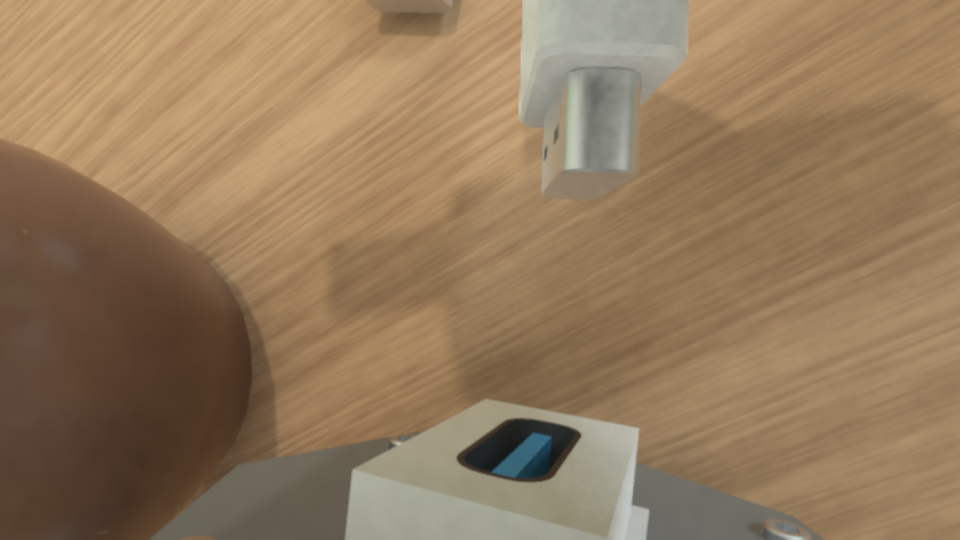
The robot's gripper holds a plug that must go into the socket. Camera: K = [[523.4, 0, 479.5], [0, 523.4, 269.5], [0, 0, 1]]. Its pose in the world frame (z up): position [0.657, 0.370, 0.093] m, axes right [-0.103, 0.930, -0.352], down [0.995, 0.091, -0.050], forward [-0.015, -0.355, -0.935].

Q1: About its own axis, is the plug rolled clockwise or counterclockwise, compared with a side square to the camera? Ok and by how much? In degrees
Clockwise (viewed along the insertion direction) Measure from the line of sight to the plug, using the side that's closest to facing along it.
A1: 11° counterclockwise
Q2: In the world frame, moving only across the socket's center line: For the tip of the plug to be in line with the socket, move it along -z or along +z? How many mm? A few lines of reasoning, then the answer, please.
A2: Move right ≈ -3.1 mm, along [0.00, 0.98, -0.21]
Move farther from the camera ≈ -1.6 mm, along [0.00, -0.21, -0.98]
z: -3.1 × -0.21 + -1.6 × -0.98 = 2.2 mm
Final answer: 2.2 mm +z
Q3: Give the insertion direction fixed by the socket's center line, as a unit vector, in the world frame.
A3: [1.00, 0.00, 0.00]
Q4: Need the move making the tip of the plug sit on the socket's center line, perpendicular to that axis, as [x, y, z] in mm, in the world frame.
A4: [0.0, -2.7, 2.2]
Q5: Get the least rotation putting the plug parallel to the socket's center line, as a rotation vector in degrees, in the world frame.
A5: [0, -2, -3]
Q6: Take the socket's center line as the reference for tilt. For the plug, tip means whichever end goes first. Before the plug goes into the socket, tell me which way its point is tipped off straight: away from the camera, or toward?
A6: Away
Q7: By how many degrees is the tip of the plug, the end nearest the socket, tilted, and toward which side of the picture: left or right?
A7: 4° to the right
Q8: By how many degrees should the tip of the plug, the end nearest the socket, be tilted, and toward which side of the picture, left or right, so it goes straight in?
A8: 4° to the left
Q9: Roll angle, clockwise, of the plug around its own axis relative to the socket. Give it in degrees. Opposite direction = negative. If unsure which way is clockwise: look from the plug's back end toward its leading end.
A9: -21
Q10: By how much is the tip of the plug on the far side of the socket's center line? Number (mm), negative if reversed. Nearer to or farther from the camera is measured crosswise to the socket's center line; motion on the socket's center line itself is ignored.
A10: +1.6
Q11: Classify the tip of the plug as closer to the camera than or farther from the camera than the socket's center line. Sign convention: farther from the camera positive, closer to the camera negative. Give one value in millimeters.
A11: +1.6
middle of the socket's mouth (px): (525, 444)
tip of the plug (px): (583, 187)
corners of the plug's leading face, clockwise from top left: (562, 170), (645, 173), (597, 200), (538, 198)
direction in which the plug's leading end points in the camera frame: [-0.04, 1.00, 0.01]
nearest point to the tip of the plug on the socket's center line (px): (552, 182)
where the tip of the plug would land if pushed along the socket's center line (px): (557, 444)
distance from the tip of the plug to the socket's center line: 3.4 mm
